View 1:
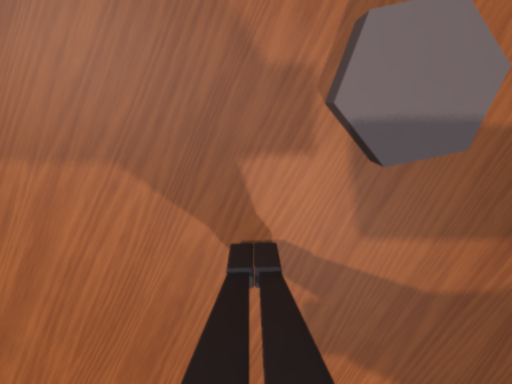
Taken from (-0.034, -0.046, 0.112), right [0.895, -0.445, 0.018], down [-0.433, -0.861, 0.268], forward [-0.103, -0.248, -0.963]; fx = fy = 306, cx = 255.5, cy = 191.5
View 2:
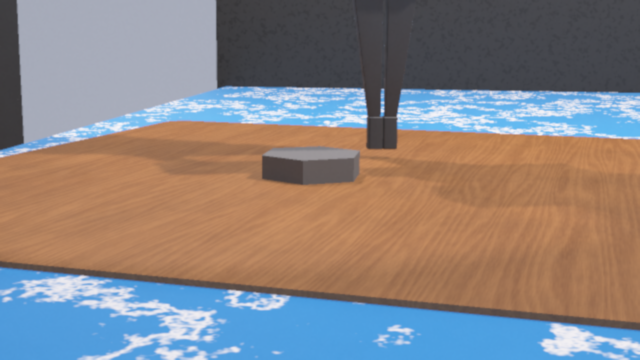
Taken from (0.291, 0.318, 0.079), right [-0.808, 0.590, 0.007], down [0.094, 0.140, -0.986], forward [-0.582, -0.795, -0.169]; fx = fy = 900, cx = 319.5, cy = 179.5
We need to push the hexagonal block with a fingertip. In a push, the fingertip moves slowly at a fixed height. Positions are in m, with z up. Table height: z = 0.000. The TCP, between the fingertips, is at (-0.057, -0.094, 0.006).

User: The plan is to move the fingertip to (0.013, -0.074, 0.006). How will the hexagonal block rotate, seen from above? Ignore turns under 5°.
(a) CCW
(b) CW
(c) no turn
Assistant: a

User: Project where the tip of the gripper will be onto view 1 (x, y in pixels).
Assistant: (410, 120)

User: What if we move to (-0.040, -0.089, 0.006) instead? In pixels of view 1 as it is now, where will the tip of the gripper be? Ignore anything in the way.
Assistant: (287, 220)

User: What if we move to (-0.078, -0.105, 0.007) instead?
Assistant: (216, 297)

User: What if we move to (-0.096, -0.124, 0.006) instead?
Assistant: (201, 348)

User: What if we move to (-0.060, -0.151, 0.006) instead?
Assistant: (306, 362)
